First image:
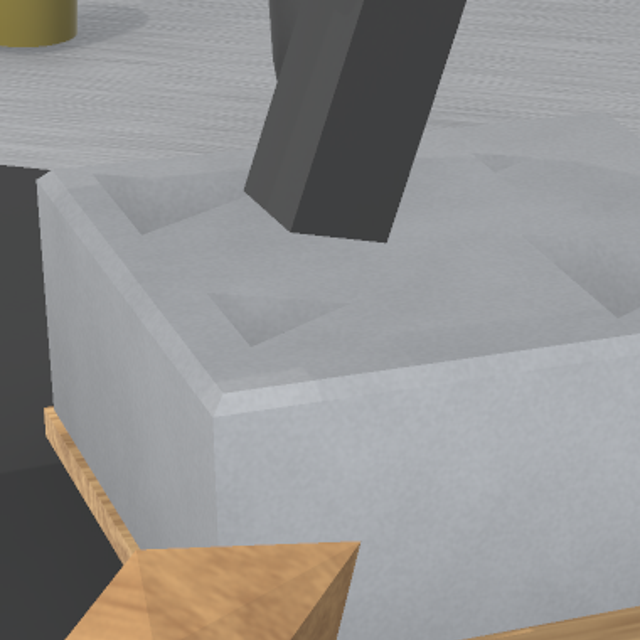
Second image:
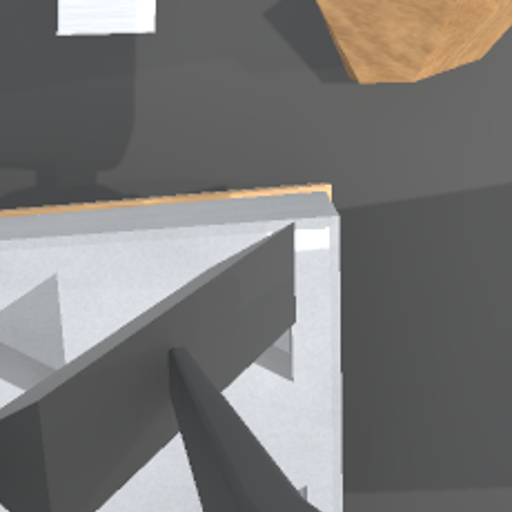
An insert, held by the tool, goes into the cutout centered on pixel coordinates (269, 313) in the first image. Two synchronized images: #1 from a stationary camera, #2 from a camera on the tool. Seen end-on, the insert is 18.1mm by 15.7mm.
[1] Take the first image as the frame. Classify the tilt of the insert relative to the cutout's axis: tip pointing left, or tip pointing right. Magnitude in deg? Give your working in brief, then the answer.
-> Tip at [307, 222]
20 mm back along its center line: [359, 57]
If it were straight, that would be at [303, 54]
The difference has a component of 56.7 px right
At about 8.83 px/mm, that's 56.7 / 8.83 = 6.4 mm
Its back end leans asin(6.4 / 20) = 19° that way, so its tip points left
=> left, 19°

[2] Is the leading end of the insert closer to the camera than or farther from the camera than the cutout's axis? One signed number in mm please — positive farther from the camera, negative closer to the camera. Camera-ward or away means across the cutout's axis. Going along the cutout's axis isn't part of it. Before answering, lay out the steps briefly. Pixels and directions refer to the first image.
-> The first image: tip at [307, 222], cutout at [269, 313]
The second image: tip at [265, 271], cutout at [263, 338]
Let g be the gap along the axis, d the offset away from the first image's camera, and s the offset to the right in the first image
s ≈ 4.8 mm
In the first image it looks 10.6 mm out along the axis: 0.93 g + 0.38 d = 10.6
In the second image it looks -11.9 mm out along the axis: 0.29 g + 0.91 d - 0.29 s = -11.9
Solving: g = 18.5 mm, d = -17.5 mm
=> -17.5

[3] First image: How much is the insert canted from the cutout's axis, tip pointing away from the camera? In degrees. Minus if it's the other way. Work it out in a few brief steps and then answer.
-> If it were straight, the insert would be seen about 70° from end-on
It's seen about 80° from end-on
Its back end leans 80 - 70 = 10° farther from the camera, so its tip points closer to the camera
=> -10

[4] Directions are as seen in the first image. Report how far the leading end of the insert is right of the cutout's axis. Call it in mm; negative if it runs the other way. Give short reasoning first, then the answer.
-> Tip at [307, 222], cutout at [269, 313]
Gap along the axis ≈ 18.6 mm
Pushed straight in, it lands at [310, 368]
Its miss has a component of 39.0 px right
Scale that way ≈ 8.16 px/mm
Offset = 39.0 / 8.16 = 4.8 mm
=> 4.8
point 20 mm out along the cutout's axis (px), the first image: [265, 161]
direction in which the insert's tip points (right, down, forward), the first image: [-0.33, 0.90, 0.27]
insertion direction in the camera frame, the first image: [-0.04, 0.87, 0.48]
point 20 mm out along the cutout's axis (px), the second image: [264, 370]
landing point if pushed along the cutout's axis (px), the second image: [264, 250]

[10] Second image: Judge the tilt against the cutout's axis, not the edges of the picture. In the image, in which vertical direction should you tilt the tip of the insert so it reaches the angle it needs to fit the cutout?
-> Down

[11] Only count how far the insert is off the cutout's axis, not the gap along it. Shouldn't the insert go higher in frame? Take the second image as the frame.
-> No

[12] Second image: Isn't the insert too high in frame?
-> Yes
